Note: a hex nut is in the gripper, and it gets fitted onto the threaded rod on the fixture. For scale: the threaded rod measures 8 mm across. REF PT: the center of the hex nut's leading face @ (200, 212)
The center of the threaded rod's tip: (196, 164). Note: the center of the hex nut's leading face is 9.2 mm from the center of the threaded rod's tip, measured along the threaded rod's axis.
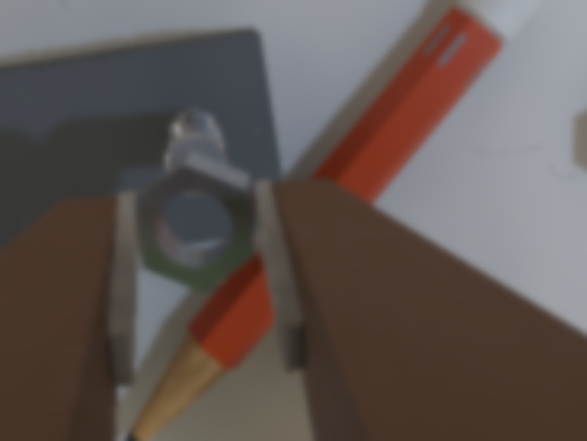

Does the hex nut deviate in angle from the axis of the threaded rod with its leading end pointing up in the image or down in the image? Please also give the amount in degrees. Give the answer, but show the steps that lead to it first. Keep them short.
Leading end at (200, 212)
10 mm back along its center line: (190, 238)
If it were straight, that would be at (201, 231)
The difference has a component of 6.6 px down in the image
At about 9.27 px/mm, that's 6.6 / 9.27 = 0.7 mm
Its tail end leans asin(0.7 / 10) = 4° that way, so its leading end points up in the image
Final answer: up, 4°
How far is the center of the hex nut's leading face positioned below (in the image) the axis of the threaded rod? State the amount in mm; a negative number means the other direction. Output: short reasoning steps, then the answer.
Leading end at (200, 212), threaded rod at (196, 164)
Gap along the axis ≈ 9.2 mm
Pushed straight on, it lands at (198, 196)
Its miss has a component of 32.1 px down in the image
Scale that way ≈ 8.01 px/mm
Offset = 32.1 / 8.01 = 4.0 mm
Final answer: +4.0
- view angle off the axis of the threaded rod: 10°
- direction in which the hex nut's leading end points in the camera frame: [0.09, -0.06, 0.99]
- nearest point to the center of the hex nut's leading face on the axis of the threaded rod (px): (197, 177)
